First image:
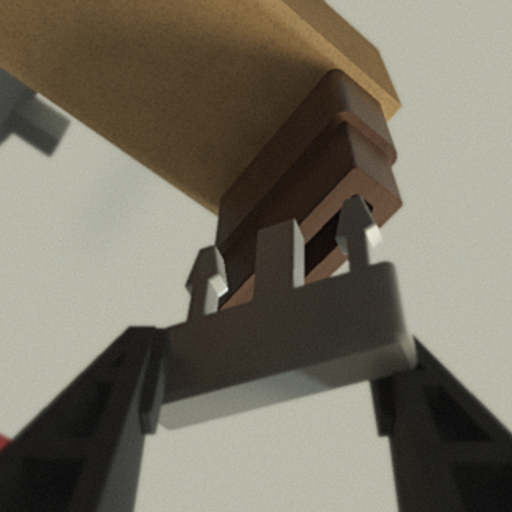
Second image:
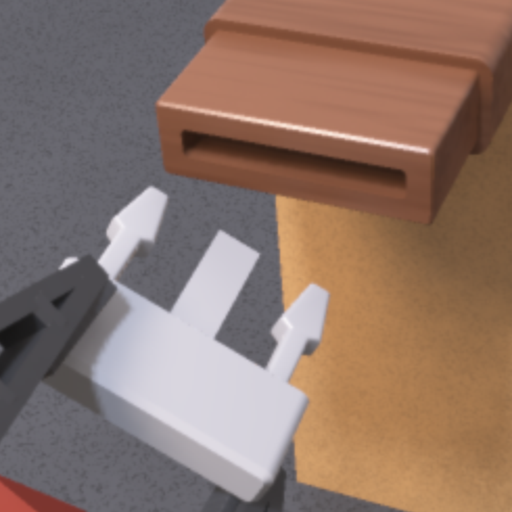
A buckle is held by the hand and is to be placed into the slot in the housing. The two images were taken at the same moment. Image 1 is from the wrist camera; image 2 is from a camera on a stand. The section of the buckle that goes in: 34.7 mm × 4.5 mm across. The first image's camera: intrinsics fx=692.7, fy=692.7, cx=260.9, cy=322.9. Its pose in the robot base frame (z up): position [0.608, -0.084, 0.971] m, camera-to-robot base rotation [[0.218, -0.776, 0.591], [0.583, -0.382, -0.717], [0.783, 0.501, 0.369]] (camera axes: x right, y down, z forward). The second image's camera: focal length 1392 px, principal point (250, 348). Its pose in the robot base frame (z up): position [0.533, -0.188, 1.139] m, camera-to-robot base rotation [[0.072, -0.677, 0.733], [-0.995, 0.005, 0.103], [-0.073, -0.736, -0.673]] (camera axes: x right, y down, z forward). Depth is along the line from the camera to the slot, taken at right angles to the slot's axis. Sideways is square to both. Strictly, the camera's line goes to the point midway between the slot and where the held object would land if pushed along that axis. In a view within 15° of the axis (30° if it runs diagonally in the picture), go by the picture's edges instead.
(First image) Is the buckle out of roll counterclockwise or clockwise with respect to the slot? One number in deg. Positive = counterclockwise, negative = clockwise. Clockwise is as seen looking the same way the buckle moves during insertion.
-29
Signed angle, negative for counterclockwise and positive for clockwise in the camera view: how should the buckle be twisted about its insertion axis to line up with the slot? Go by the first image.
-29°
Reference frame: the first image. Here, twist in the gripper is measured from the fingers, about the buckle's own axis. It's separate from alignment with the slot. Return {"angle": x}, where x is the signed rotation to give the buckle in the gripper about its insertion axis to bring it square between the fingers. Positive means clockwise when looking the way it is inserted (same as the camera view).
{"angle": 23}
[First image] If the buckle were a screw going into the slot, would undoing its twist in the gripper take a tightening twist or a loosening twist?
It would take a tightening twist of 23 degrees.
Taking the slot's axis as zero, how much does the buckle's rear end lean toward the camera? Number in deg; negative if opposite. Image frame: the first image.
-4
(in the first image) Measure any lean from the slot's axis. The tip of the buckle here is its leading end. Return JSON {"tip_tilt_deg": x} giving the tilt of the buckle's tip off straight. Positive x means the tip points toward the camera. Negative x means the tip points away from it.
{"tip_tilt_deg": 4}
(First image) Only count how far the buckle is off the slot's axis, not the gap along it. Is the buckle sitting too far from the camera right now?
No
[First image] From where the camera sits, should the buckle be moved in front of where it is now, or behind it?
behind
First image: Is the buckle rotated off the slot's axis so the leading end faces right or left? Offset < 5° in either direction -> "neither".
neither
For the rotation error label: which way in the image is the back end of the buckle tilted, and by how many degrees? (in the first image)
Left, 2°
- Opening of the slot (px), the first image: (303, 262)
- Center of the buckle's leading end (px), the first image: (280, 232)
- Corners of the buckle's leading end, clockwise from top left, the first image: (197, 249), (361, 194), (368, 215), (207, 267)
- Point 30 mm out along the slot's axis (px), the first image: (310, 360)
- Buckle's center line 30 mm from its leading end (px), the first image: (277, 348)
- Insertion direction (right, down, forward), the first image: [0.01, -0.61, 0.80]
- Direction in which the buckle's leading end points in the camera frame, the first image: [0.04, -0.66, 0.75]
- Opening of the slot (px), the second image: (290, 163)
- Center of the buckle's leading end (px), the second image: (235, 249)
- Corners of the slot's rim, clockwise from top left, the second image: (180, 128), (406, 170), (406, 200), (183, 157)
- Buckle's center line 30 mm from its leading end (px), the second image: (159, 380)
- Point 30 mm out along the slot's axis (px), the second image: (204, 289)
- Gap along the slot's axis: 8 mm
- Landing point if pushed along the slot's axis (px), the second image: (257, 216)
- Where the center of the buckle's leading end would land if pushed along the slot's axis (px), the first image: (280, 210)
